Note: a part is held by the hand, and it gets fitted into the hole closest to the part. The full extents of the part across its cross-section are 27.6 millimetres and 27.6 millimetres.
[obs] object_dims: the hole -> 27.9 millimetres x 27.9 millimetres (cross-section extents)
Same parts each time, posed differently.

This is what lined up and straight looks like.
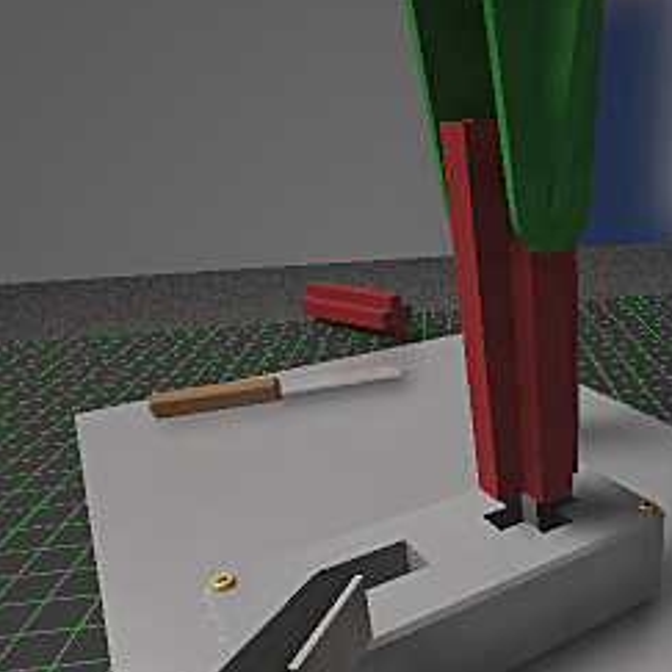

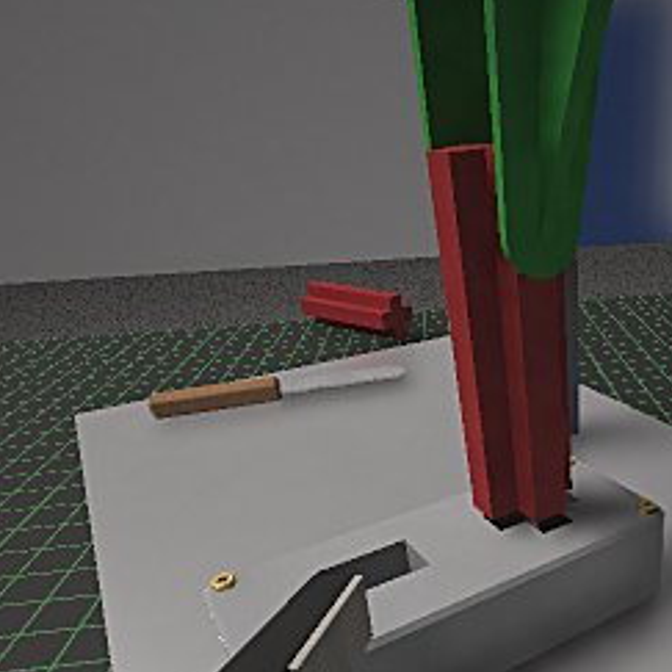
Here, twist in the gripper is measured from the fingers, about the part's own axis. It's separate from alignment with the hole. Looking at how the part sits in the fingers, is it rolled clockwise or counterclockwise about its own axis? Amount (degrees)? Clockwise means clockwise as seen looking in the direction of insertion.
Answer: 0 degrees
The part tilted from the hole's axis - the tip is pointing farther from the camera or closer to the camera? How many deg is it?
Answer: 0 degrees
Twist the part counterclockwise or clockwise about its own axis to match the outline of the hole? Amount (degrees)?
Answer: 0 degrees
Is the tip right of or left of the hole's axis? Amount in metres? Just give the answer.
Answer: Left, 0.0020 m

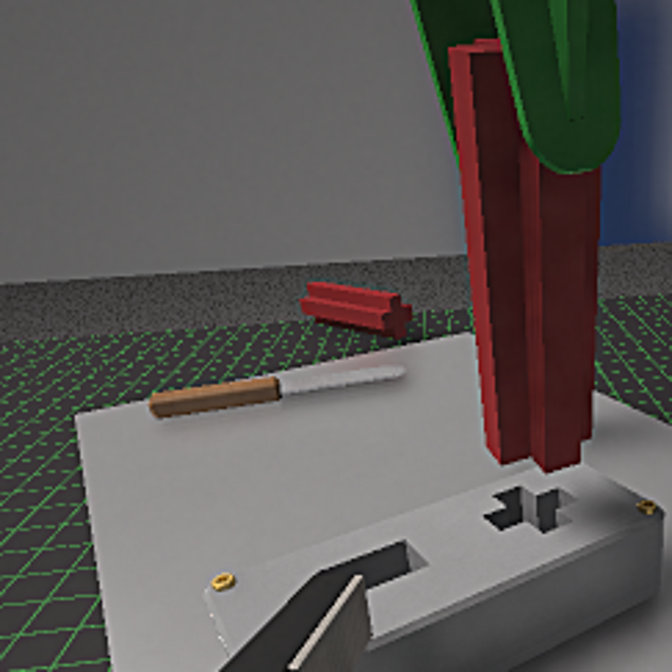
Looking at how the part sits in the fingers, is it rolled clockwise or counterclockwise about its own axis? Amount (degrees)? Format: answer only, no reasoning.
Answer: Clockwise, 1 degree
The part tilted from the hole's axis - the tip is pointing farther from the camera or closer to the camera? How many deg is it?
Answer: Farther, 9 degrees
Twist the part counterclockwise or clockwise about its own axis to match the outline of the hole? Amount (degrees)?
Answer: Counterclockwise, 8 degrees
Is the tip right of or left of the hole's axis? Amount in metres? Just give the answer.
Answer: Right, 0.0034 m

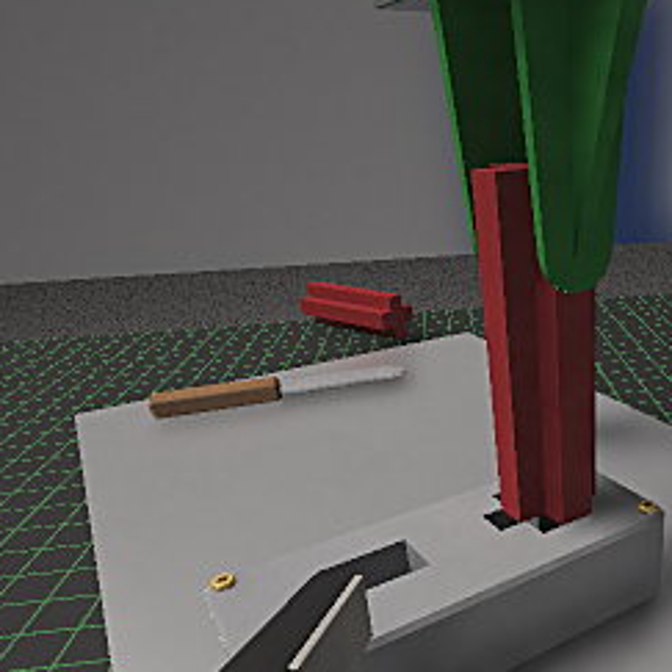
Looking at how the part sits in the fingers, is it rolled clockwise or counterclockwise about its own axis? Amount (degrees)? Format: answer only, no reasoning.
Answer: 0 degrees
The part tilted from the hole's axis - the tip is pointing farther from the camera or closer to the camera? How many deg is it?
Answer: 0 degrees
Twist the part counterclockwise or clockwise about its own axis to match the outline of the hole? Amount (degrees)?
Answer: 0 degrees
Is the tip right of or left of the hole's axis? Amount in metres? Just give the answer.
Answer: Right, 0.0055 m

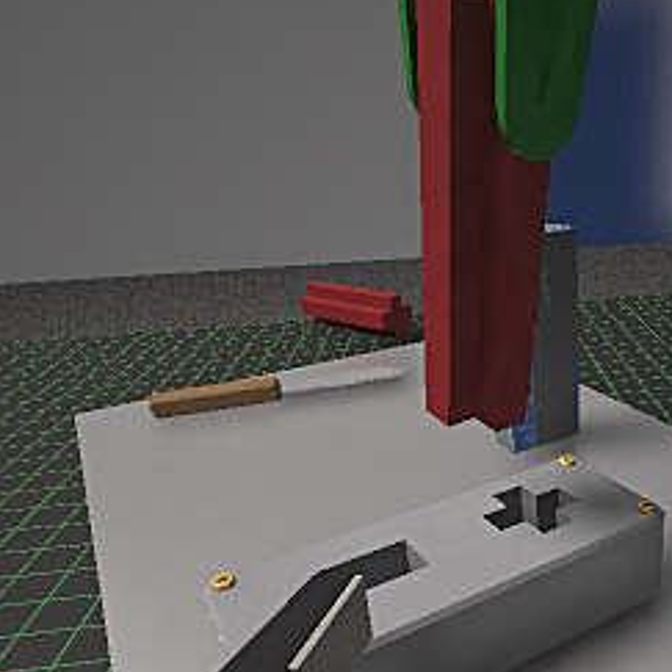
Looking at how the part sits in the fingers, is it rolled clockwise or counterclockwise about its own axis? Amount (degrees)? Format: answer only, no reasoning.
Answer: 0 degrees
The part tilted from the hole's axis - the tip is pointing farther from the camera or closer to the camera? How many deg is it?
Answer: Farther, 9 degrees
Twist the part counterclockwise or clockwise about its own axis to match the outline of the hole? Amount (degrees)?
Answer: Clockwise, 8 degrees
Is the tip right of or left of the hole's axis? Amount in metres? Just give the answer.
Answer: Left, 0.0126 m

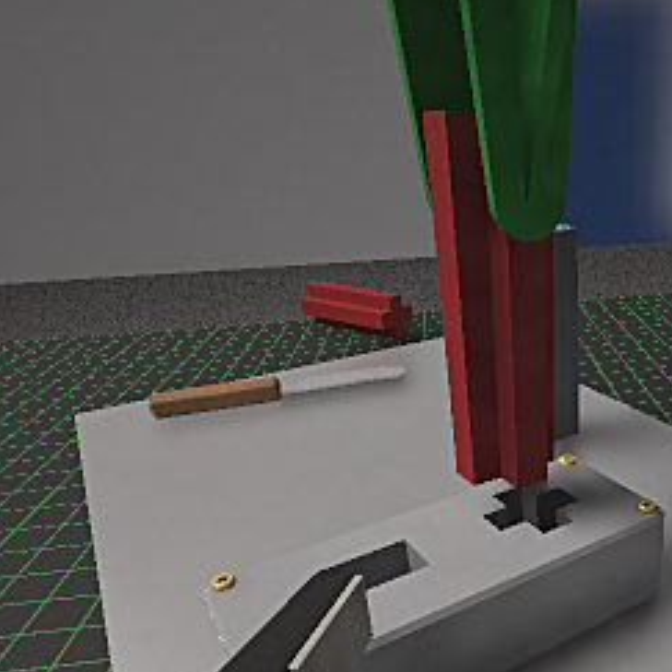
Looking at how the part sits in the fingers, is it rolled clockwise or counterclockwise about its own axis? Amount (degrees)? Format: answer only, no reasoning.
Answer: 0 degrees
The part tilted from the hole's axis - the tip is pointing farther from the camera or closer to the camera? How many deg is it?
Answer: 0 degrees
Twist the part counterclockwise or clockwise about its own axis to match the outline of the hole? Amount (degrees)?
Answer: 0 degrees
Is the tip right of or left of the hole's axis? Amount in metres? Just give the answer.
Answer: Left, 0.0064 m

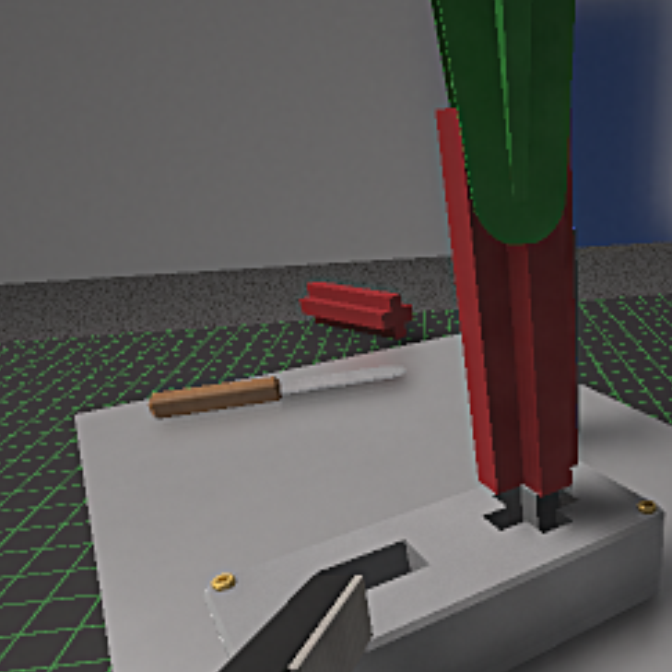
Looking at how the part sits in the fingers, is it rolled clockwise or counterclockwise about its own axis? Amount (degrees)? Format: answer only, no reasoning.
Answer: Counterclockwise, 26 degrees
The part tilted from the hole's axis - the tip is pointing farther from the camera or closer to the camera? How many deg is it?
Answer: 0 degrees
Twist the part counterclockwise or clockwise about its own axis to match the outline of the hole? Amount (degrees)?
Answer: 0 degrees
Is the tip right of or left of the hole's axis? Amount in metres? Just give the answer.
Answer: Left, 0.0001 m

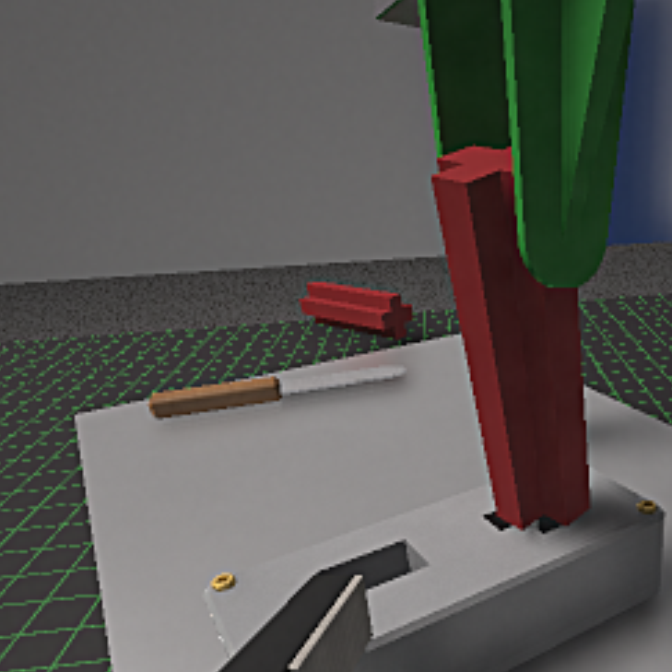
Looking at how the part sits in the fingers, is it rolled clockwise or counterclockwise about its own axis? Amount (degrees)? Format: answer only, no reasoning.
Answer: Counterclockwise, 12 degrees
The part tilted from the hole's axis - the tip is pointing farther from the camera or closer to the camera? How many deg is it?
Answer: Farther, 11 degrees
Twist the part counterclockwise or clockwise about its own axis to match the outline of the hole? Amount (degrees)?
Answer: Clockwise, 11 degrees
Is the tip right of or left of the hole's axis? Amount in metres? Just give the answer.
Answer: Right, 0.0037 m
